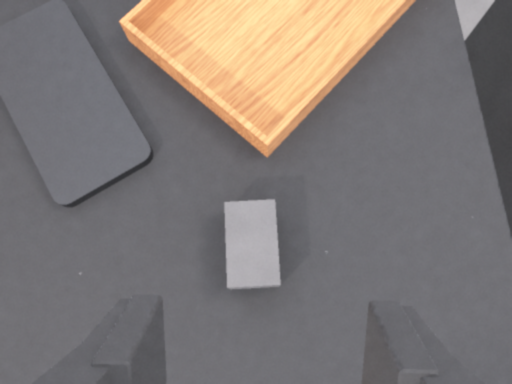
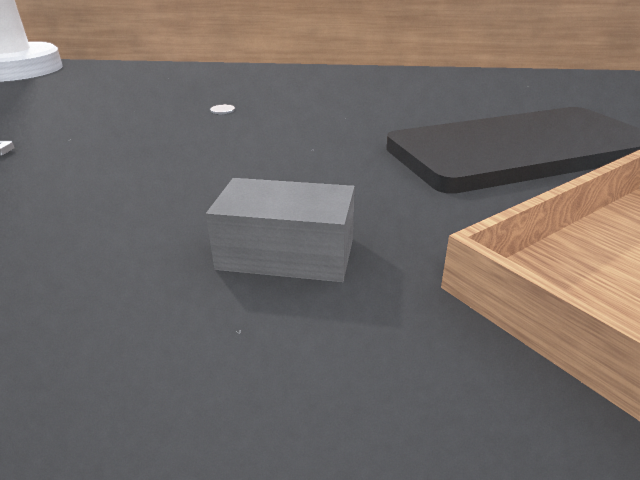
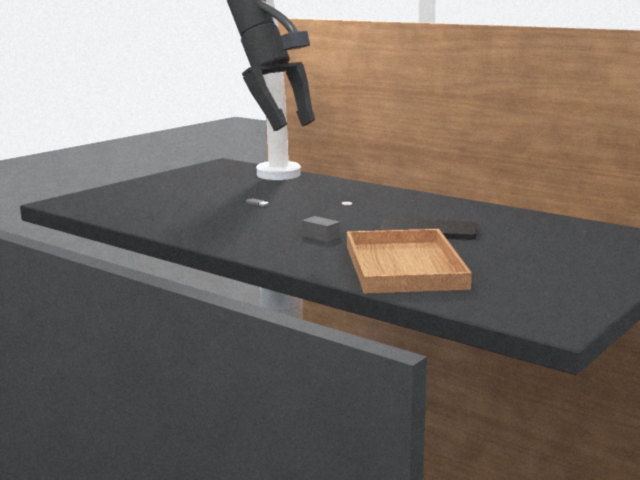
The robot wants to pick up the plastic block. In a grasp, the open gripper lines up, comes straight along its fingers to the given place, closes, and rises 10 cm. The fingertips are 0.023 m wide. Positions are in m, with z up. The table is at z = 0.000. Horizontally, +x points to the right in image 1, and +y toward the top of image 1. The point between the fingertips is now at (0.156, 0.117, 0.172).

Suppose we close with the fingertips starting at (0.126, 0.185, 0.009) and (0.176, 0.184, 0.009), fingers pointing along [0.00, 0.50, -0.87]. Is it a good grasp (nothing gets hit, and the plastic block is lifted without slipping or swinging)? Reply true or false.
true
